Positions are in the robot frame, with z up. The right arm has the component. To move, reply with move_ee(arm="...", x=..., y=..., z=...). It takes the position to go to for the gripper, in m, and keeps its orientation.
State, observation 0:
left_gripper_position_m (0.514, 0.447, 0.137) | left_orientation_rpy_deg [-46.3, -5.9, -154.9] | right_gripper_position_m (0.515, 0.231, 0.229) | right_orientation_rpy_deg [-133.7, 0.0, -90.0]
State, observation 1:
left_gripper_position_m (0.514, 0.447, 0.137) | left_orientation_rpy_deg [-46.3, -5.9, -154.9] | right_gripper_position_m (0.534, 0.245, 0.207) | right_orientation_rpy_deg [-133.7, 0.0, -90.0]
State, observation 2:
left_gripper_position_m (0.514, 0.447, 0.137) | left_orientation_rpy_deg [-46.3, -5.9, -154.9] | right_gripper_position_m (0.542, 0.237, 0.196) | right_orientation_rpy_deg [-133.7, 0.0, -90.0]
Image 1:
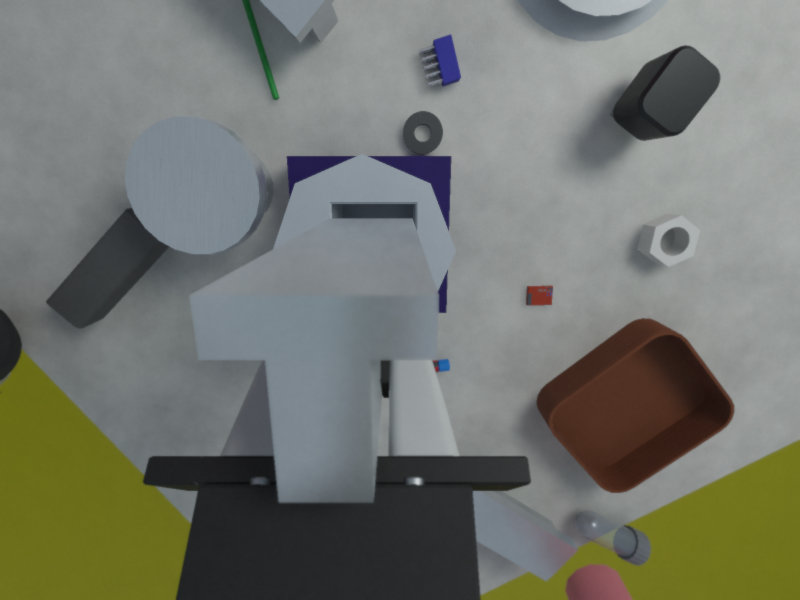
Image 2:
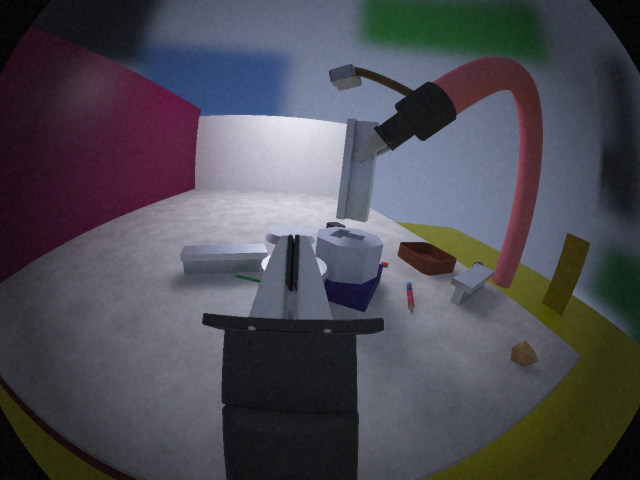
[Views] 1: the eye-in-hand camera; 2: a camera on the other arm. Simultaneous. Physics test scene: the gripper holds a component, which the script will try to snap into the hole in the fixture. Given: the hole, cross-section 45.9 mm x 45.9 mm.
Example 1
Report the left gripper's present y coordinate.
0.447 m
